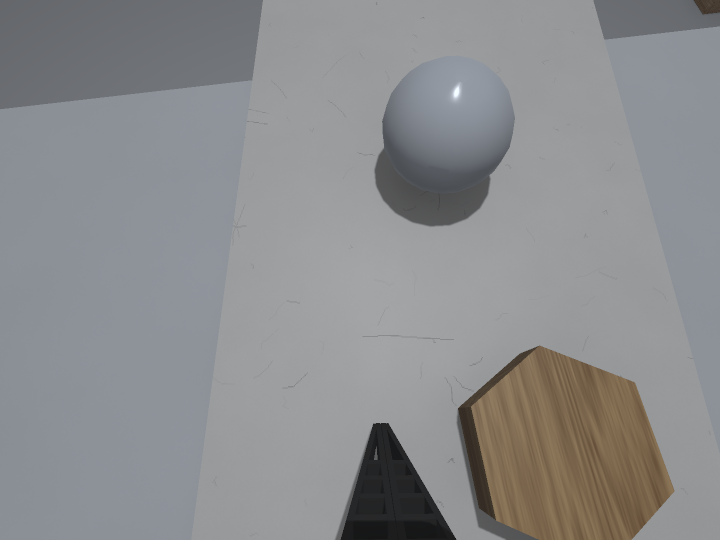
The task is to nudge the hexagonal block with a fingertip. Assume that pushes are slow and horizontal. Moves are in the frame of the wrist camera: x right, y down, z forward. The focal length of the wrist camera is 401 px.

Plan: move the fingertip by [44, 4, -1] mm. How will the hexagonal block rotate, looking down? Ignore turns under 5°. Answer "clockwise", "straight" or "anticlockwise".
straight

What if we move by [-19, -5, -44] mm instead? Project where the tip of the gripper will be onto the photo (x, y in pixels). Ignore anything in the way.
[323, 472]

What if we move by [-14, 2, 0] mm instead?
[346, 435]

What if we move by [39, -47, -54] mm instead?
[538, 332]

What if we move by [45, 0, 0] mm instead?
[493, 429]
